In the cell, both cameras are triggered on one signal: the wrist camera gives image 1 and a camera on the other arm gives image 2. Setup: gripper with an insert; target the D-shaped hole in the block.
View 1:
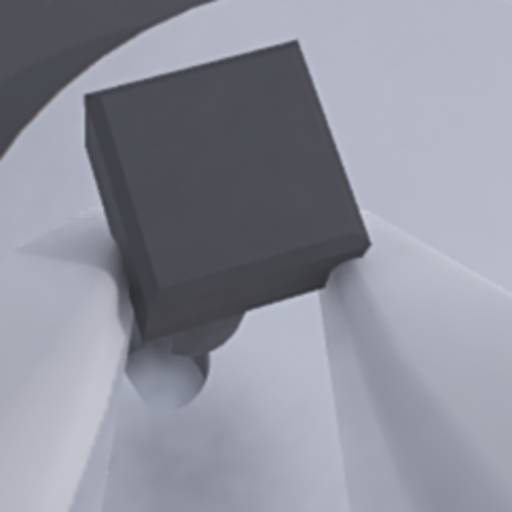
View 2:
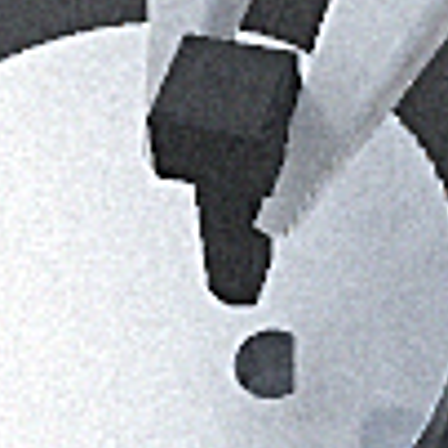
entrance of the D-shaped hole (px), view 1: (156, 360)
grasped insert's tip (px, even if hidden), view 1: (188, 298)
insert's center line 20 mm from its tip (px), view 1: (203, 246)
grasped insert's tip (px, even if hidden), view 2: (244, 278)
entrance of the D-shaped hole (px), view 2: (271, 363)
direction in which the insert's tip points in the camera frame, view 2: [0.05, 0.64, 0.76]
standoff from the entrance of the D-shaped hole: 23.3 mm
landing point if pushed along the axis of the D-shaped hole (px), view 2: (258, 349)
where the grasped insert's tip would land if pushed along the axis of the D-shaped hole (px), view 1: (184, 370)
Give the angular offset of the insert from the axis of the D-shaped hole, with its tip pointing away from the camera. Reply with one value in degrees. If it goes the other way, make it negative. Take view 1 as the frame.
8
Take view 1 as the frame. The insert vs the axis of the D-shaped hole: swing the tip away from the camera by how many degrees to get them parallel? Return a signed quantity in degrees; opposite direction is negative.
-8
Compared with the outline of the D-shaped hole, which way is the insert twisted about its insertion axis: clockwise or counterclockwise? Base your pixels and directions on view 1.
It's twisted clockwise.
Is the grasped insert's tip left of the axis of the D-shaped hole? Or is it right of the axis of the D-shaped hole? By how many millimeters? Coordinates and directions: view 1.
3.3 mm right
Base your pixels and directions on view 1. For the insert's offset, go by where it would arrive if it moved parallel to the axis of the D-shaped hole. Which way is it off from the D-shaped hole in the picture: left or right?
Right
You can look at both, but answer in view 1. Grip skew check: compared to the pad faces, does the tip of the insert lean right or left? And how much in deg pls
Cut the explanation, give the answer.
5 deg left
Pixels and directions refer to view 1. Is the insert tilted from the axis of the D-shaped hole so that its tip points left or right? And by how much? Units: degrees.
3 deg left
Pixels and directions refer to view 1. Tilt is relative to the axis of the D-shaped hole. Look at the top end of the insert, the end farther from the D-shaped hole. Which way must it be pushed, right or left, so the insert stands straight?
Left
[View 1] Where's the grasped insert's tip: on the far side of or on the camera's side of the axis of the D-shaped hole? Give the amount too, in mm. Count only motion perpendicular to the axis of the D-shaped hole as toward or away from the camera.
1.1 mm to the camera's side
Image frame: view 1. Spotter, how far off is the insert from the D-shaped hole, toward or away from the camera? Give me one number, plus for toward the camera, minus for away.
+1.1 mm
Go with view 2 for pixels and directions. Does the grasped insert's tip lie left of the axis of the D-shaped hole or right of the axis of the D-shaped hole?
left
